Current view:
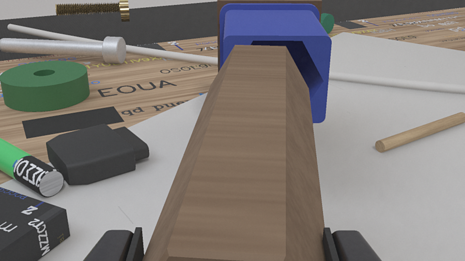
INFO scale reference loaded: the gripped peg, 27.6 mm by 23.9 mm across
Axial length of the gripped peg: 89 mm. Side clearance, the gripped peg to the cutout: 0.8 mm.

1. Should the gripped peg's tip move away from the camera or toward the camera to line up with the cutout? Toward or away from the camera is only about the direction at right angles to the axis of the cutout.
Away
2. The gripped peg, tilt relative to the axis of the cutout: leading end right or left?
Right
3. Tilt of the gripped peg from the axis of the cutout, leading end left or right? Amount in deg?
Right, 5°
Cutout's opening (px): [276, 81]
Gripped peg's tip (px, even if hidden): [259, 86]
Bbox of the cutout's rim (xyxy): [231, 40, 321, 118]
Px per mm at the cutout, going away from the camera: 3.1
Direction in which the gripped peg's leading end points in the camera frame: [0.09, -0.42, 0.90]
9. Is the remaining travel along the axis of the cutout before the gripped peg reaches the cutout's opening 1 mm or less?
No
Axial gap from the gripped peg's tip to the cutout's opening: 13.6 mm
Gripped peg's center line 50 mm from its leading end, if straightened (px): [271, 173]
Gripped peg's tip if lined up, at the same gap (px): [279, 96]
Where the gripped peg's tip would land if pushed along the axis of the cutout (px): [257, 71]
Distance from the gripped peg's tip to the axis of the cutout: 6.7 mm
